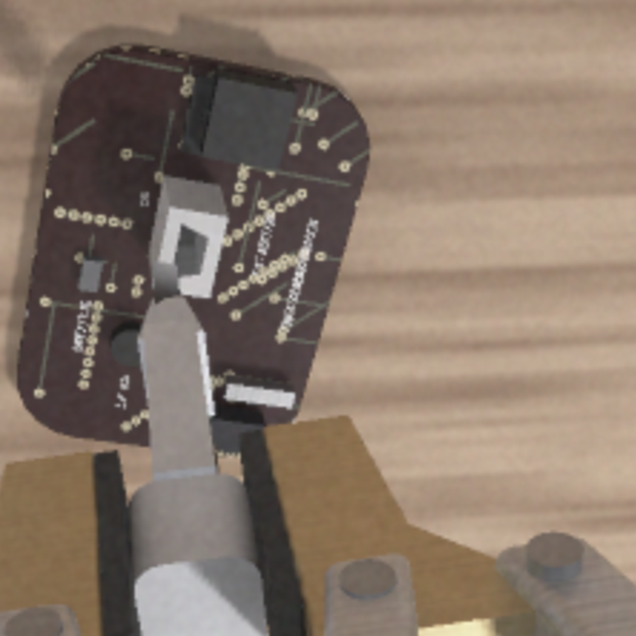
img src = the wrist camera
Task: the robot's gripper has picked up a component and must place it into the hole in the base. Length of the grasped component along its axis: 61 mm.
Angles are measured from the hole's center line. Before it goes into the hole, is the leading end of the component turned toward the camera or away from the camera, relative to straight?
toward
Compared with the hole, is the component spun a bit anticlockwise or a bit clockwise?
anticlockwise
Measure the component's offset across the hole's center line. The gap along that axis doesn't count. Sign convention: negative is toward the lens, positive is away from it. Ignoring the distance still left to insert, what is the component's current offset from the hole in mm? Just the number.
-1.0
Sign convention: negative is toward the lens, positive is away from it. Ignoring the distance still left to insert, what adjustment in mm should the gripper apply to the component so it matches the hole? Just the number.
1.0
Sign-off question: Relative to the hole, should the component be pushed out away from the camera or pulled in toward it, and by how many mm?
Out away from the camera, 1.0 mm
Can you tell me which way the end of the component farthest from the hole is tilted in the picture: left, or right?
Left
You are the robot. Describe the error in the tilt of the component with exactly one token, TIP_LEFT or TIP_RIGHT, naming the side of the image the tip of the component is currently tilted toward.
TIP_RIGHT
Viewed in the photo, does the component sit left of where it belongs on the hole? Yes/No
Yes
